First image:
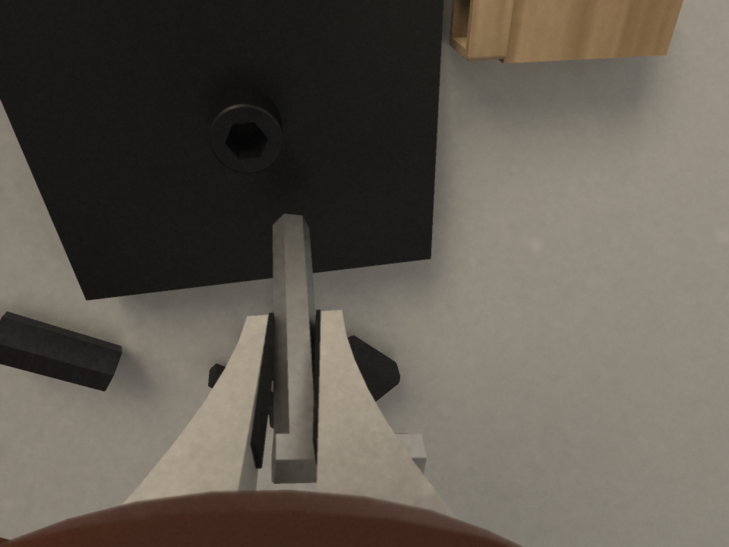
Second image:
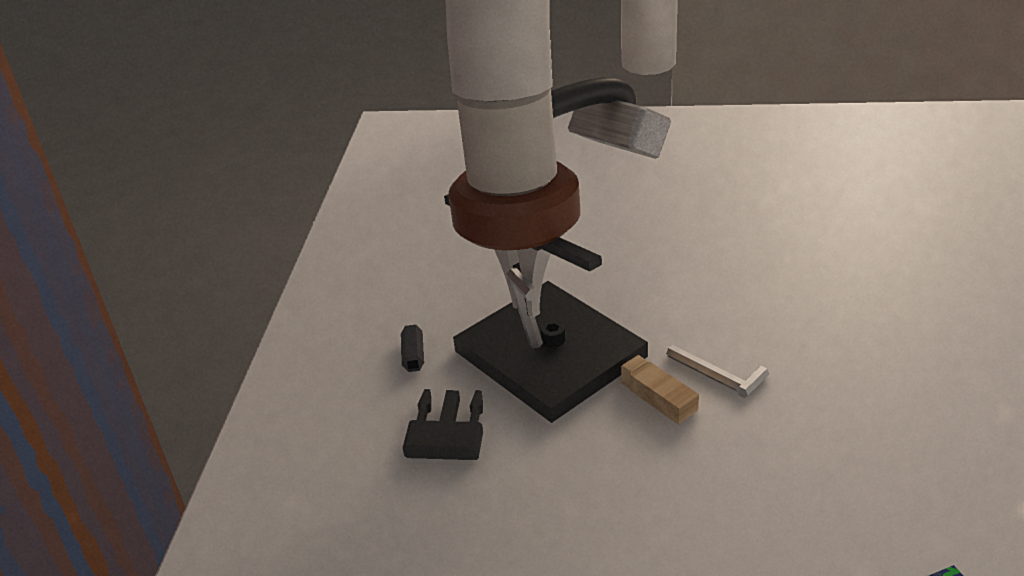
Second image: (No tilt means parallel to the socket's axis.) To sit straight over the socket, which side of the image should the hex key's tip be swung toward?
Left
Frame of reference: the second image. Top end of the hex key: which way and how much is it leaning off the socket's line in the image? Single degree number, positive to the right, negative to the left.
-9°
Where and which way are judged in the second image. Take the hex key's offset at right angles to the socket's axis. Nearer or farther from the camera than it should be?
nearer
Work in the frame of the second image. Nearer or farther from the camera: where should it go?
farther
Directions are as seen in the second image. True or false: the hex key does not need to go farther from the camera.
False
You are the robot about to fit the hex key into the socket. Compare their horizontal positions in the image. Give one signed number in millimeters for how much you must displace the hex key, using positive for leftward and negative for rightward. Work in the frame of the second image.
-10.3 mm
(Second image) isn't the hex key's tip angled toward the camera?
no
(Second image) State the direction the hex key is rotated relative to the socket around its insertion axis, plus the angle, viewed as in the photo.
clockwise, 13°
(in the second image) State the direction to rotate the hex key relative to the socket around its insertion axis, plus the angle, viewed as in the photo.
counterclockwise, 13°
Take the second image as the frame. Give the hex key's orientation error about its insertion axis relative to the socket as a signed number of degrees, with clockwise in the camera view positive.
13°
